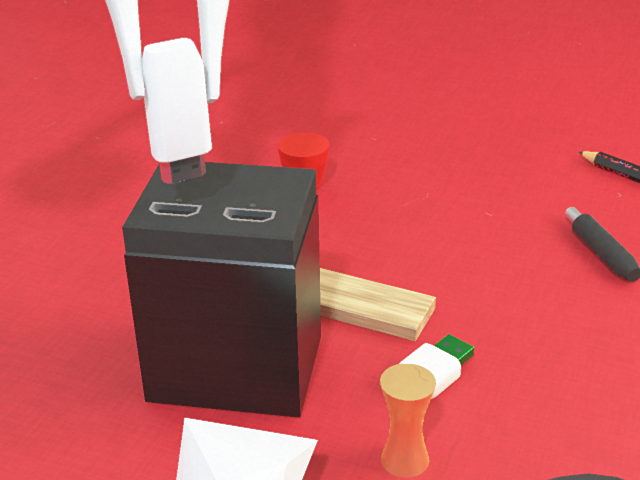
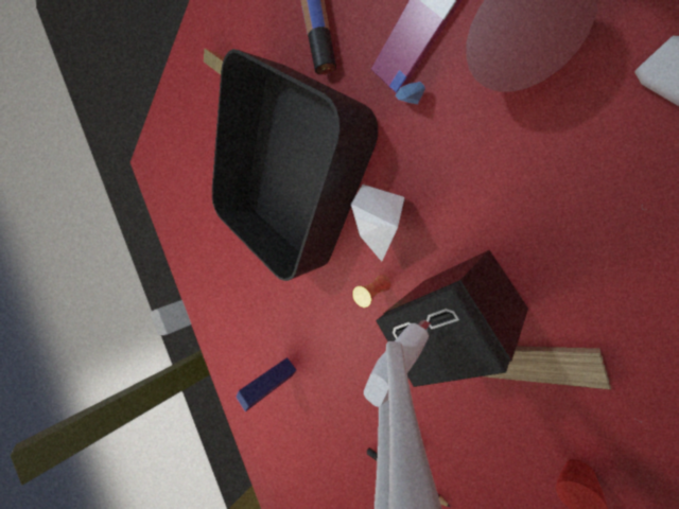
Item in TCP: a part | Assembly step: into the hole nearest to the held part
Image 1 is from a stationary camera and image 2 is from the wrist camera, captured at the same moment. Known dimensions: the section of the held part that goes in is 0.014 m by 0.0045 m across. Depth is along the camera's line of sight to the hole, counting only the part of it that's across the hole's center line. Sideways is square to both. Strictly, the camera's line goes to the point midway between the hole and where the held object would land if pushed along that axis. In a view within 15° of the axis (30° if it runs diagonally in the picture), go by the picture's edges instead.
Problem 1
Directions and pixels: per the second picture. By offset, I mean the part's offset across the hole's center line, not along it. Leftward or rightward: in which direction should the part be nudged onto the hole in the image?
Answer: Rightward
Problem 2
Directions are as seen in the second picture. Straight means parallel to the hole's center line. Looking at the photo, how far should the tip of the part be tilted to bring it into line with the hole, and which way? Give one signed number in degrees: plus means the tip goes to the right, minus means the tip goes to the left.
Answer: 2°
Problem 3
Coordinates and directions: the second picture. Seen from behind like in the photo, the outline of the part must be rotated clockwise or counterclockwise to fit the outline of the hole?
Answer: clockwise
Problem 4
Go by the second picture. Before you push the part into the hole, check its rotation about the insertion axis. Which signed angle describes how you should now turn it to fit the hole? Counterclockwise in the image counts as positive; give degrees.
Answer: -34°
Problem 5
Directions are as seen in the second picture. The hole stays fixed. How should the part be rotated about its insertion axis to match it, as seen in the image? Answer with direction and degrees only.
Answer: clockwise 34 degrees
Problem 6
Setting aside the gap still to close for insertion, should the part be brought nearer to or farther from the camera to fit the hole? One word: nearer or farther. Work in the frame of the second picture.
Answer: nearer
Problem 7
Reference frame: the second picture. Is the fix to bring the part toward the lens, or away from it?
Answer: Toward the lens, 4 mm.
